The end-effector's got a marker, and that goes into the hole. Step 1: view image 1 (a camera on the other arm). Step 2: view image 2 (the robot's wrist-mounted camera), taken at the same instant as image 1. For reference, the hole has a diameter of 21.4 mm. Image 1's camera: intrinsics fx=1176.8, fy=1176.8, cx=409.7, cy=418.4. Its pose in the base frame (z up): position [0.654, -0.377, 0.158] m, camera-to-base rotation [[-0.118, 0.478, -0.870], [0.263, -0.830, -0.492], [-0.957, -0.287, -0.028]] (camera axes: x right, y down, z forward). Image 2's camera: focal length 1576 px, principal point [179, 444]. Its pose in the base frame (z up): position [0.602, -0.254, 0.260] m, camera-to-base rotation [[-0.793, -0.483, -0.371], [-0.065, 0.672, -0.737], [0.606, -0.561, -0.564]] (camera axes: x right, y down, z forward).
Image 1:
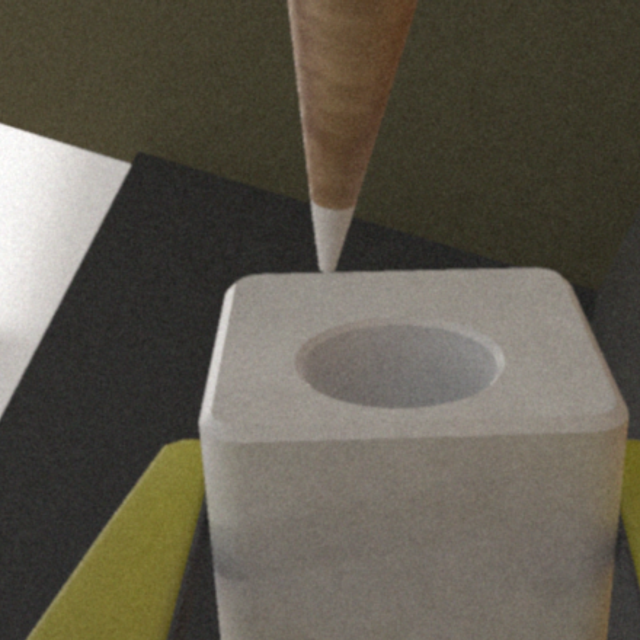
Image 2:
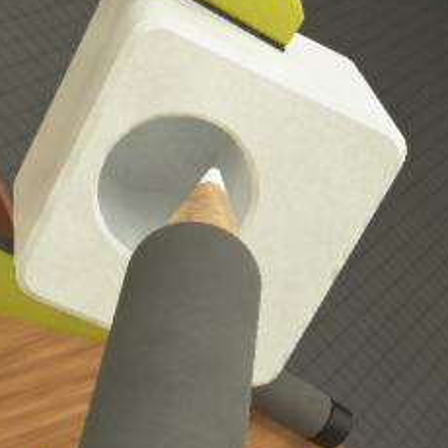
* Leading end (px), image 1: [327, 268]
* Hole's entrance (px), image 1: [399, 358]
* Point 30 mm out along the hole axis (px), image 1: [397, 79]
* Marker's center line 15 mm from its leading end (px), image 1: [339, 134]
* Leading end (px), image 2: [213, 173]
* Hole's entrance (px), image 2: [176, 193]
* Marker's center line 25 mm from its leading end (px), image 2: [198, 256]
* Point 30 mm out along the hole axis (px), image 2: [200, 283]
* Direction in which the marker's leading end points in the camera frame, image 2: [0.09, -0.53, 0.85]
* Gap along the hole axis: 10 mm
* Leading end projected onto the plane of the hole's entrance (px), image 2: [204, 146]
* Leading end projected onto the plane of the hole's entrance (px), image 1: [330, 358]
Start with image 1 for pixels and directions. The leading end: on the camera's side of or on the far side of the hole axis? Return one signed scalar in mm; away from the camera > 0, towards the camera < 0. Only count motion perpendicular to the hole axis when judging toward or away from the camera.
0
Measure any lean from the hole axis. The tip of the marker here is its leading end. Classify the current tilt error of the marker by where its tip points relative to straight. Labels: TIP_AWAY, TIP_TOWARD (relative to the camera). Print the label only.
TIP_AWAY
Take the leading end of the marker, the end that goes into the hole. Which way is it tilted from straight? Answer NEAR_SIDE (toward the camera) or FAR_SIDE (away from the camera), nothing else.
FAR_SIDE
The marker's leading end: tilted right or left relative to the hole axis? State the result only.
Left
